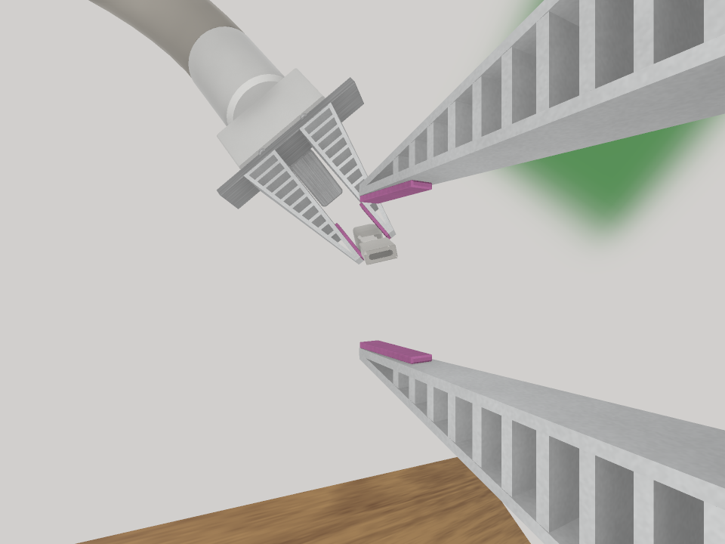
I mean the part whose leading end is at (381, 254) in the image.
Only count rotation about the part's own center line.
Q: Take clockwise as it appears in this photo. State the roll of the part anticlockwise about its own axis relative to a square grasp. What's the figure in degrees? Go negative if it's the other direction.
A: -27
